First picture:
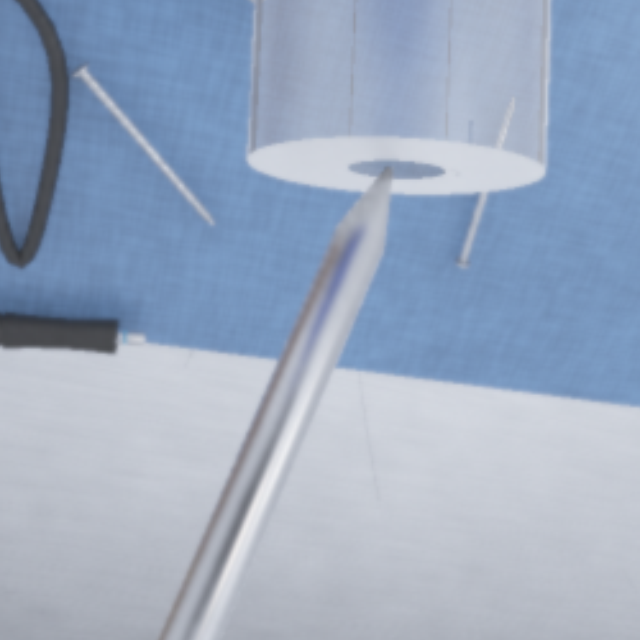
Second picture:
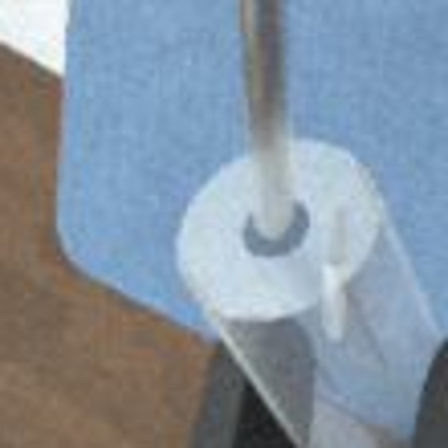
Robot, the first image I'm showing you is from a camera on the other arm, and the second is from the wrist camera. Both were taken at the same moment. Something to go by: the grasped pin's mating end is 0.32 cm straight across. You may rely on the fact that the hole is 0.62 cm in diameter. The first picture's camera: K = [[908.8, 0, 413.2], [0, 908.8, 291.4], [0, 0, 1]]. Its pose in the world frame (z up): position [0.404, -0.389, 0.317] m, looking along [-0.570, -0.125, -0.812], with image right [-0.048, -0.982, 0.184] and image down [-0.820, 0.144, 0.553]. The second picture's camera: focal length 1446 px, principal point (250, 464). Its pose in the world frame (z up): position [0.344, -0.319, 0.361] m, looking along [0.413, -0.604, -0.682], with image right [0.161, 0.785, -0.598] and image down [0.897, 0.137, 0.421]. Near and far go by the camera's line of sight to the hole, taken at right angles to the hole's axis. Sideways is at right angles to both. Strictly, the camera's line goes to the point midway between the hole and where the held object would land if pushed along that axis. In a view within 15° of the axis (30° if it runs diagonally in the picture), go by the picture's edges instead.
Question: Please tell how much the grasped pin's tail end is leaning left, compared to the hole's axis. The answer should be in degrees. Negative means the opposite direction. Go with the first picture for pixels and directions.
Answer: 20.1

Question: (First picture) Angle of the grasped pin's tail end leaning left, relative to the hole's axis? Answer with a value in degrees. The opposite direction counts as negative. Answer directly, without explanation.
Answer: 20.1

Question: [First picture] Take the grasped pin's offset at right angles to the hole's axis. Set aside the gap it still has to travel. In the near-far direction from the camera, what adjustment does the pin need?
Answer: Move it farther from the camera.

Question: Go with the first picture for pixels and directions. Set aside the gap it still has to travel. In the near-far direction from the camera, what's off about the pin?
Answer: It's too near the camera.

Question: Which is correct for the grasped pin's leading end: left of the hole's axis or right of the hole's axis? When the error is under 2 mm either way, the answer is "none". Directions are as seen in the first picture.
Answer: none

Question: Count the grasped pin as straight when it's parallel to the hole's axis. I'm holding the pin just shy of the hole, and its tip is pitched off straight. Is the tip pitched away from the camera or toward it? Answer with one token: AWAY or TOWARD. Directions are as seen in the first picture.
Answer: AWAY

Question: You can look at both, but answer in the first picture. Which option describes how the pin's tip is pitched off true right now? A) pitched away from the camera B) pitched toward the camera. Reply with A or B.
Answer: A
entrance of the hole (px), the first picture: (396, 170)
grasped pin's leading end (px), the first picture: (389, 168)
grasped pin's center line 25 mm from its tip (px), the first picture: (221, 562)
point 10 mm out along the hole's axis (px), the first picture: (390, 329)
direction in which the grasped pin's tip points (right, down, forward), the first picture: [0.37, -0.91, 0.17]
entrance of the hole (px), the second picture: (276, 227)
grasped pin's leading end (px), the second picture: (274, 241)
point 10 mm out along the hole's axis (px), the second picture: (236, 157)
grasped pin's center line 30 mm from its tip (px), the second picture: (265, 57)
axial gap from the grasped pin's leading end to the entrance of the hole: 0.2 mm
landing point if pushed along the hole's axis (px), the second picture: (275, 243)
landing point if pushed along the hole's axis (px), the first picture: (390, 165)

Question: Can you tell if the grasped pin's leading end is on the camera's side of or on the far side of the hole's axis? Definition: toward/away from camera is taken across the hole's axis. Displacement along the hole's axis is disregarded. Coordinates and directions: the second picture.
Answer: camera's side
